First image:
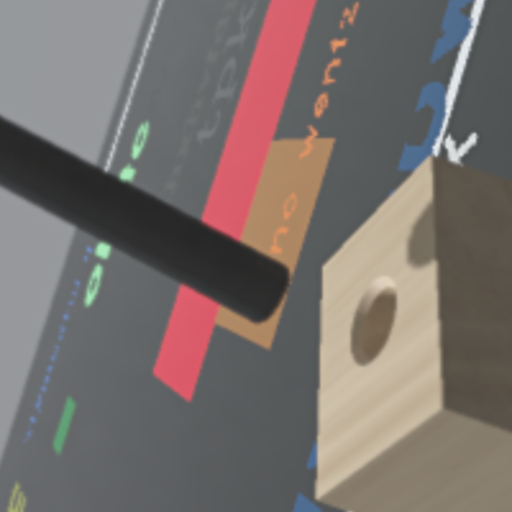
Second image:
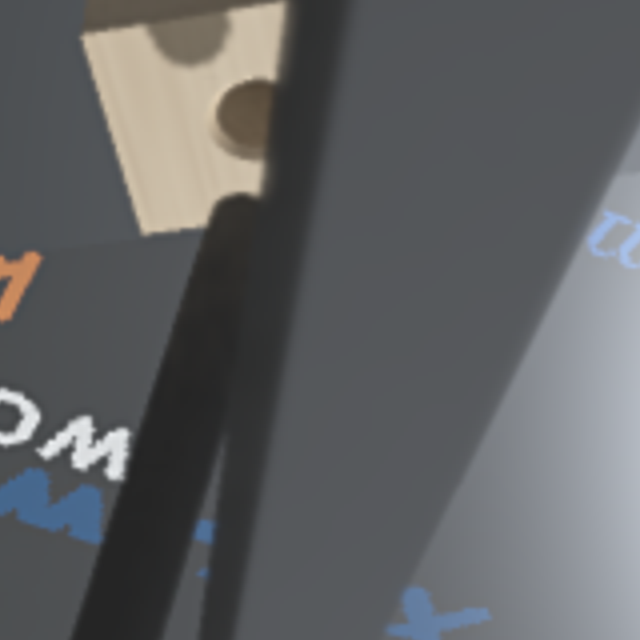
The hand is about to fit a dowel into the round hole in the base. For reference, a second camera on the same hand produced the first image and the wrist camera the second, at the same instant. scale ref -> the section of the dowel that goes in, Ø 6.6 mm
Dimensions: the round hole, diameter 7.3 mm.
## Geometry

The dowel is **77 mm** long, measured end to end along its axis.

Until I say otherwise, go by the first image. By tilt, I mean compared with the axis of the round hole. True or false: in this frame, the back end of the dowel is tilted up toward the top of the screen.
True
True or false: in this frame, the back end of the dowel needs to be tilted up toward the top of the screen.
False
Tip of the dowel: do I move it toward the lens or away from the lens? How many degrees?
Away from the lens, 2.7°
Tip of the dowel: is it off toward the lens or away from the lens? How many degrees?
Toward the lens, 2.7°
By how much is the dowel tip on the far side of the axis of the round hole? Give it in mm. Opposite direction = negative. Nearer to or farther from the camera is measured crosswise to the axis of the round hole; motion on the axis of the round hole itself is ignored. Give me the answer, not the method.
3
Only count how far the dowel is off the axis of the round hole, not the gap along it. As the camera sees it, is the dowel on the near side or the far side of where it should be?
the far side
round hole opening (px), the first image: (372, 320)
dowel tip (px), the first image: (274, 296)
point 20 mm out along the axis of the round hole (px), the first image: (166, 249)
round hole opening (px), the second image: (259, 120)
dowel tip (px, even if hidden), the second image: (248, 219)
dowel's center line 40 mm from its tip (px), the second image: (128, 602)
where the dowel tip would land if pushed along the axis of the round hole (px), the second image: (254, 148)
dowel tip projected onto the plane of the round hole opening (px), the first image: (358, 325)
